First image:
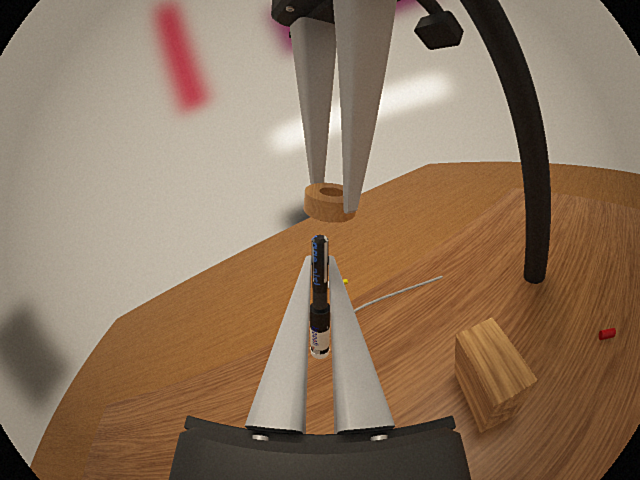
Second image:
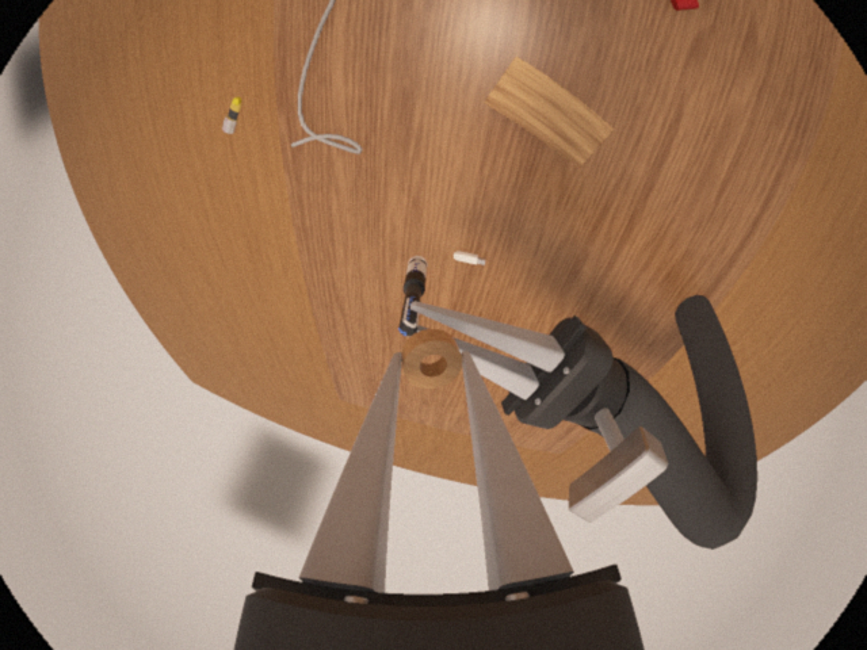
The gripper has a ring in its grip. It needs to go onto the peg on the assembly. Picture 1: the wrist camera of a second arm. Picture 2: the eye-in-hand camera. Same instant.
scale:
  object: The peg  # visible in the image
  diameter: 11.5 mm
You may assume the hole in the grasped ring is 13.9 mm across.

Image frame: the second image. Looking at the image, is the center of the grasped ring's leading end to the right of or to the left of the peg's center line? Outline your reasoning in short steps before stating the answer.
Leading end at (429, 353), peg at (407, 330)
Gap along the axis ≈ 21.8 mm
Pushed straight on, it lands at (430, 331)
Its miss has a component of 22.5 px to the right
Scale that way ≈ 1.71 px/mm
Offset = 22.5 / 1.71 = 13.2 mm
Answer: right
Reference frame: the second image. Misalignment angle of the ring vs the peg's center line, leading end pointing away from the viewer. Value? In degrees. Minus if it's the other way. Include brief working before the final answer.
Leading end at (429, 353)
10 mm back along its center line: (432, 364)
If it were straight, that would be at (429, 364)
The difference has a component of 0.3 px toward the viewer
At about 1.59 px/mm, that's 0.3 / 1.59 = 0.2 mm
Its tail end leans asin(0.2 / 10) = 1° that way, so its leading end points away from the viewer
Answer: 1
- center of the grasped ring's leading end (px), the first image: (329, 210)
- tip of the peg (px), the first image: (319, 236)
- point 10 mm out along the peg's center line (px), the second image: (406, 339)
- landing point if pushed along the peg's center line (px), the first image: (329, 244)
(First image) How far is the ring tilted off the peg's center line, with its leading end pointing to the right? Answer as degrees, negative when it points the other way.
-5
